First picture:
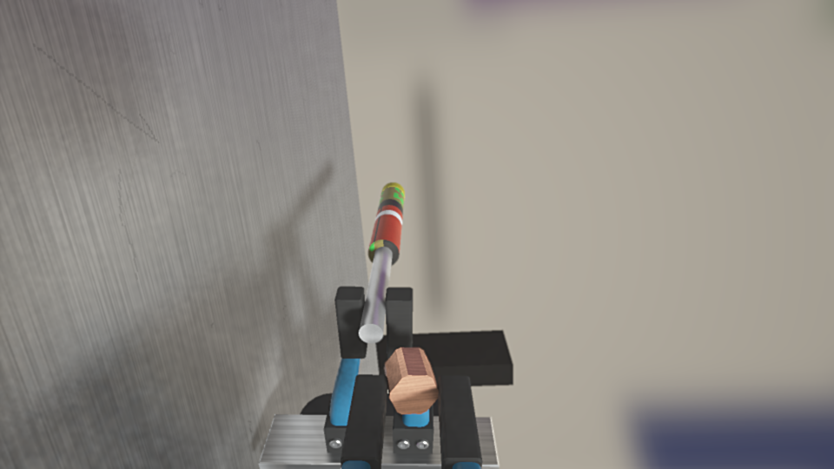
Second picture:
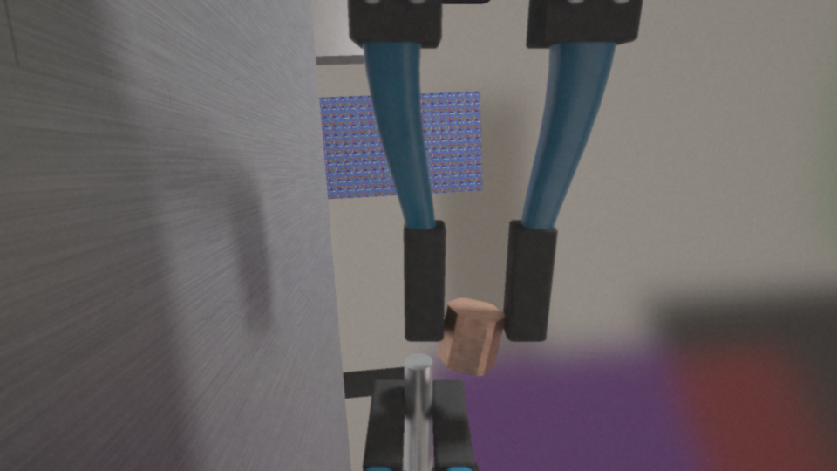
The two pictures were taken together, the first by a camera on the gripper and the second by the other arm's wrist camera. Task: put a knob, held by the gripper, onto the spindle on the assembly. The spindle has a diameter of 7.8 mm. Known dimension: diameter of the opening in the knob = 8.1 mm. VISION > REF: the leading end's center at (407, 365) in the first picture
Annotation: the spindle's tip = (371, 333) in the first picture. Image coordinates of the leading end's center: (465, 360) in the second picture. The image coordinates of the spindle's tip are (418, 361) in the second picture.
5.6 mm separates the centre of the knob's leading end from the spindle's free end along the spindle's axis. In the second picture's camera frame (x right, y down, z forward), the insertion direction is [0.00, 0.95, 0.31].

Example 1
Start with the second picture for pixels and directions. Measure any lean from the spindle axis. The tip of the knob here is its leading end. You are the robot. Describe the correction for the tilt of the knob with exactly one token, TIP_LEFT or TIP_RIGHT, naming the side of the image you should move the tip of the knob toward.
TIP_RIGHT
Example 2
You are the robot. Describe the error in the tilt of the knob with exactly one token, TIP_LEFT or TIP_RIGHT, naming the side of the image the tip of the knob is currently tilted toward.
TIP_LEFT
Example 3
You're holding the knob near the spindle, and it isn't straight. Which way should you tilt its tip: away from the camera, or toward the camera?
away
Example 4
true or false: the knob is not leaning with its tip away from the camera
true
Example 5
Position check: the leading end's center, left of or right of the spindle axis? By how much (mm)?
right, 12.3 mm
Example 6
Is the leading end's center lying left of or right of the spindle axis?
right
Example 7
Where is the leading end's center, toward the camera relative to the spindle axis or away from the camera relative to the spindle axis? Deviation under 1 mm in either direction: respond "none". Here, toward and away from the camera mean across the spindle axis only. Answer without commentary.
toward
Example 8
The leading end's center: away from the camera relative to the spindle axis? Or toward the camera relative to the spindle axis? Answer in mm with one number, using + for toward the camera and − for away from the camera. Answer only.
+7.2
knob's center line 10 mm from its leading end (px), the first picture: (412, 385)
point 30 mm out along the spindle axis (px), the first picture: (359, 406)
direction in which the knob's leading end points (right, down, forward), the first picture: [-0.18, -0.32, 0.93]
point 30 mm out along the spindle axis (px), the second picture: (418, 259)
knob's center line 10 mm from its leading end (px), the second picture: (473, 324)
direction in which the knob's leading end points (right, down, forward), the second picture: [-0.18, 0.96, 0.21]
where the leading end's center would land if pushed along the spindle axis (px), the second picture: (464, 379)
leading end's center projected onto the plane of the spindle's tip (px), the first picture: (407, 353)
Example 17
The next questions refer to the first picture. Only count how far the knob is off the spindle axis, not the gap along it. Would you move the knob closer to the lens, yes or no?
Yes
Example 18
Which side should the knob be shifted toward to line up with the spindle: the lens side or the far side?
the lens side
